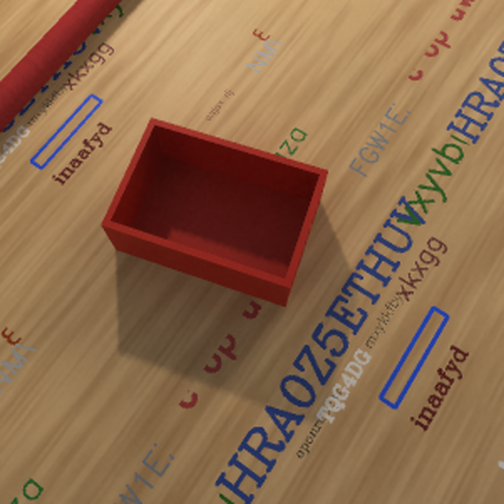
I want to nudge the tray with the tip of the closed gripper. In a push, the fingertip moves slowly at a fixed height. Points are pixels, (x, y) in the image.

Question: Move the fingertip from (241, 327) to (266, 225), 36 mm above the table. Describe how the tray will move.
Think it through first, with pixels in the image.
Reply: In the image, it goes mostly up.
The center of mass is at (218, 215). Projected to the push's height, it's at (216, 201).
The push's line passes right of the center of mass.
Pushing up, right of the center of mass, turns it counterclockwise.
Answer: It slides, and turns counterclockwise by about 30° (seen from above).
